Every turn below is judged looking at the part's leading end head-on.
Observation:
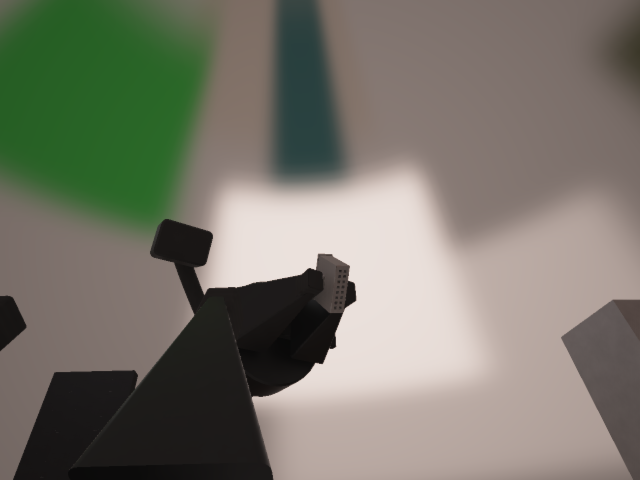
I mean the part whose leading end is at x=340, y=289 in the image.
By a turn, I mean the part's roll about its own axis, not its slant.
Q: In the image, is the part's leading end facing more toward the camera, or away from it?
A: Toward
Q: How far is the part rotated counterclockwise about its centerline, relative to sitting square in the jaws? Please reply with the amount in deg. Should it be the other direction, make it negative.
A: 16.1
